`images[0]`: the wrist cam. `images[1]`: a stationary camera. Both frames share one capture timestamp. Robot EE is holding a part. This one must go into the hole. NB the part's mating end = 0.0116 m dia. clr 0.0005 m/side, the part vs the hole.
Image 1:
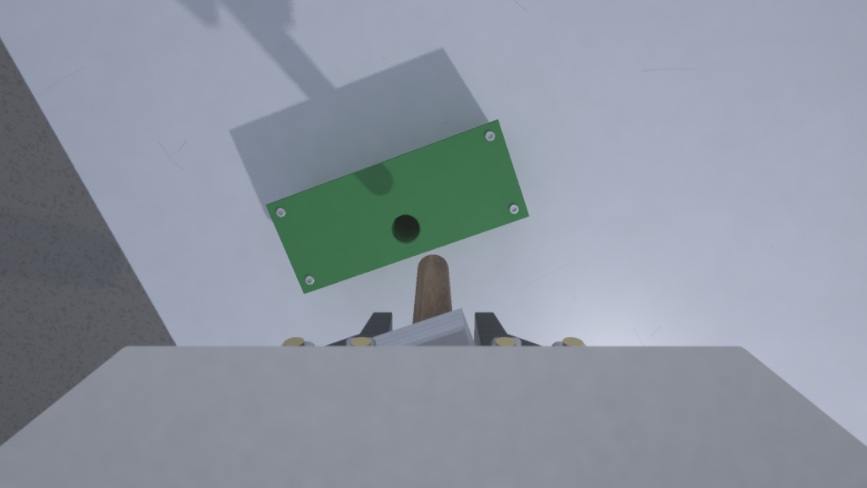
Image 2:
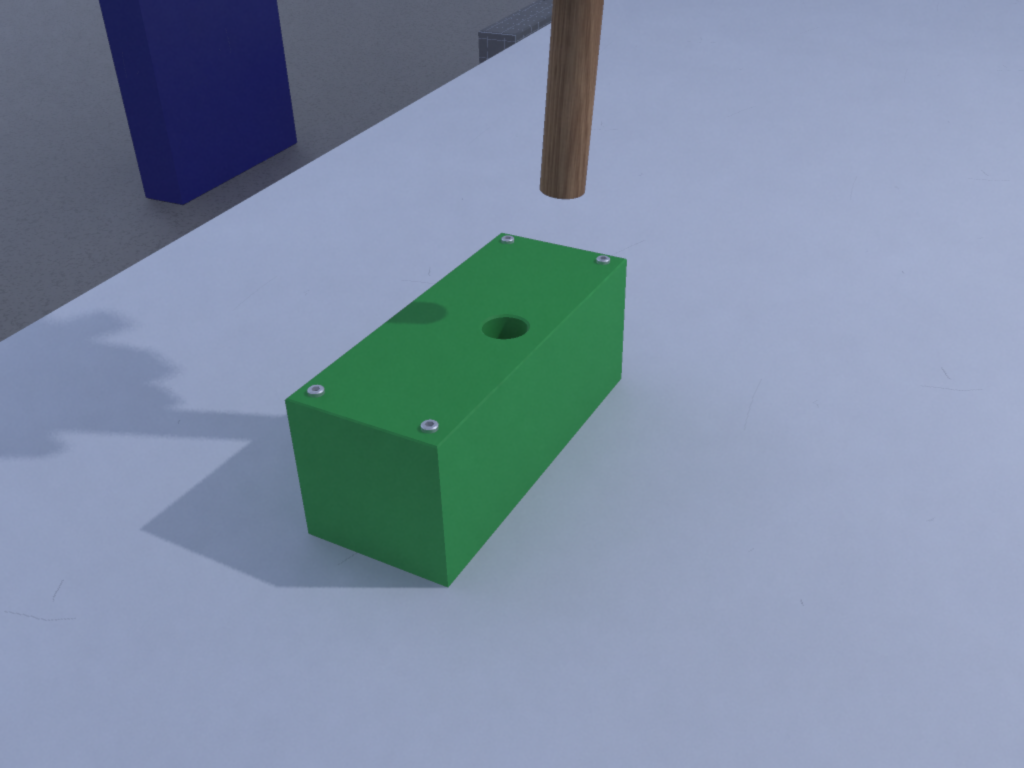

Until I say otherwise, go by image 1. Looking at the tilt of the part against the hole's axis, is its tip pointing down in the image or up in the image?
up
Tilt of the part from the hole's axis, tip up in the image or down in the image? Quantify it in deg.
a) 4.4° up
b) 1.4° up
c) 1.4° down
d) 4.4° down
a
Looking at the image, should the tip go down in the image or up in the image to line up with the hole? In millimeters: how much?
up, 8 mm
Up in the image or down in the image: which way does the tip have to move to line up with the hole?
up
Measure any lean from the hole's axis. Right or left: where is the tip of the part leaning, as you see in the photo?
left
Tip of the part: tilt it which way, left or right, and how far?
1.6° to the right
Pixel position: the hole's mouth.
[405, 228]
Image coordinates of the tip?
[433, 269]
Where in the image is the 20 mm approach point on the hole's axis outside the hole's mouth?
[401, 237]
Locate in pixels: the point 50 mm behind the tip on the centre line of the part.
[432, 330]
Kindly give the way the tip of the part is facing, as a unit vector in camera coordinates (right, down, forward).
[0.00, -0.28, 0.96]
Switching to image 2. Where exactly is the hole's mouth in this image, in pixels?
[504, 326]
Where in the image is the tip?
[562, 189]
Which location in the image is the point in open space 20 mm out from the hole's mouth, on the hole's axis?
[502, 259]
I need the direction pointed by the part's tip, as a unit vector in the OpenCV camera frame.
[-0.05, 0.81, 0.58]
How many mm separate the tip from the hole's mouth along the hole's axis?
38 mm
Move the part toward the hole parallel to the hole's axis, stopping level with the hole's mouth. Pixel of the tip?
[561, 320]
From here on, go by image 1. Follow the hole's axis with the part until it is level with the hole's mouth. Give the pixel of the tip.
[435, 247]
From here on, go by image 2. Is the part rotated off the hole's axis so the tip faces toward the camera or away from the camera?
away
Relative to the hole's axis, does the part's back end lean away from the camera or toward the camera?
toward
